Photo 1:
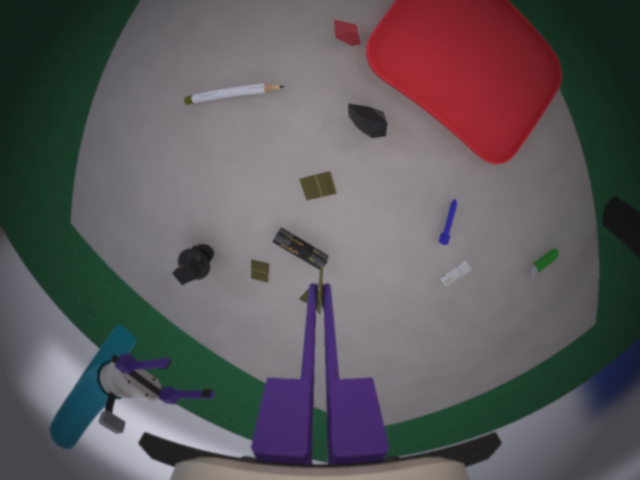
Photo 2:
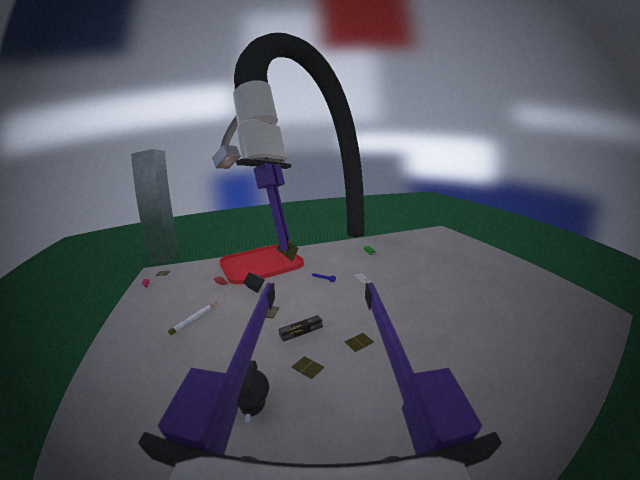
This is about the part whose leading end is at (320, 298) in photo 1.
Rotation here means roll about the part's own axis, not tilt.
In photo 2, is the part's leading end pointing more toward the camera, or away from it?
toward
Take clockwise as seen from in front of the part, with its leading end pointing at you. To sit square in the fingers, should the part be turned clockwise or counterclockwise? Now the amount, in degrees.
clockwise, 4°
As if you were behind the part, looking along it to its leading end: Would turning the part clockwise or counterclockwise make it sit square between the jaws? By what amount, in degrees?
counterclockwise, 4°
